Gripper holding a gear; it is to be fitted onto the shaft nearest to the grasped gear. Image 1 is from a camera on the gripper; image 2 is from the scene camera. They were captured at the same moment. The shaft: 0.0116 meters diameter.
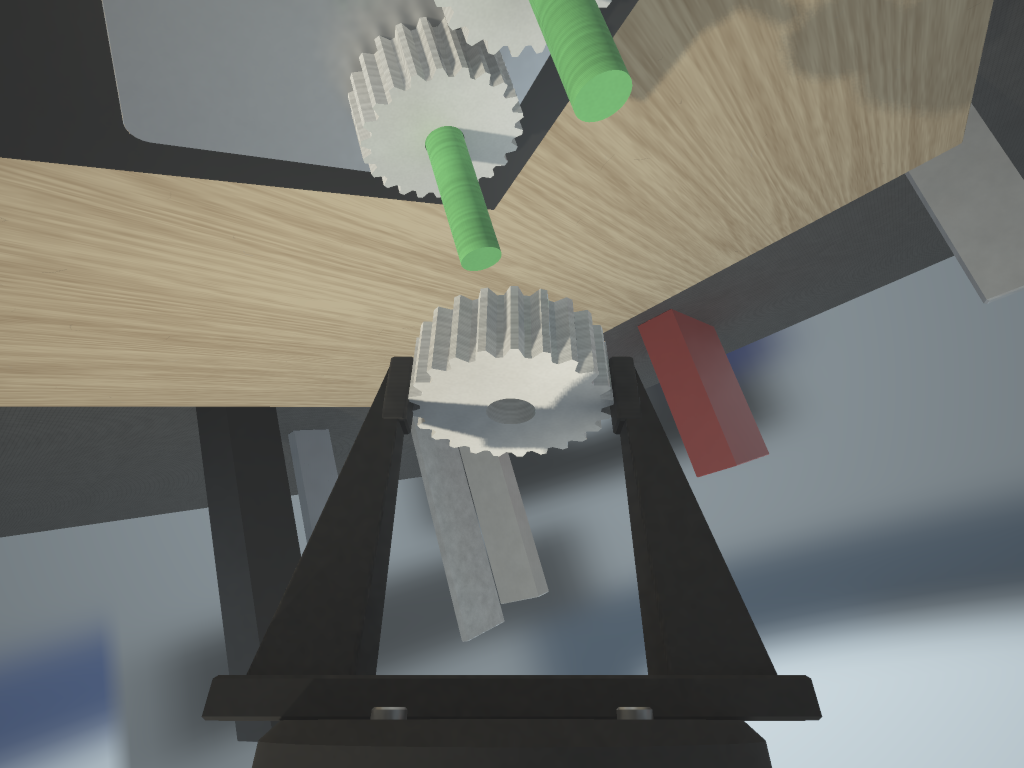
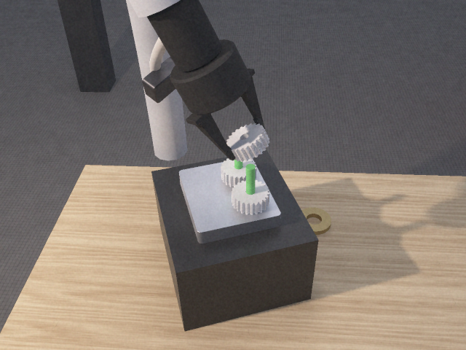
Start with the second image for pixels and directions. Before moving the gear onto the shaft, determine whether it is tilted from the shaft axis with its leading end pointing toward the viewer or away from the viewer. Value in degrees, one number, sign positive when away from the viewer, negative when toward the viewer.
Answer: -1
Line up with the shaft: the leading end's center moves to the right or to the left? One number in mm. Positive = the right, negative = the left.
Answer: 0
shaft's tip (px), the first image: (481, 259)
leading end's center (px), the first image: (510, 353)
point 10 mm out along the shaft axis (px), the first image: (491, 291)
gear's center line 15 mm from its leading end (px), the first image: (510, 402)
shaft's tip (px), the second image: (250, 166)
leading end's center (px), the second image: (250, 147)
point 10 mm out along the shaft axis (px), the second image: (250, 160)
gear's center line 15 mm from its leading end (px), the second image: (245, 138)
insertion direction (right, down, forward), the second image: [0.03, 0.78, 0.63]
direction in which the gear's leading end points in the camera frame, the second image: [0.44, 0.72, 0.55]
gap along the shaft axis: 29 mm
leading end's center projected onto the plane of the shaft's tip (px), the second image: (250, 166)
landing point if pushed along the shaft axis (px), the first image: (481, 259)
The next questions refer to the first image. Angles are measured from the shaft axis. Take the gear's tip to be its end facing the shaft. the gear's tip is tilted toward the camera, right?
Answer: no
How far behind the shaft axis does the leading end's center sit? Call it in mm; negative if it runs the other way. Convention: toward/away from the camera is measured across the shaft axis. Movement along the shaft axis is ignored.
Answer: 0
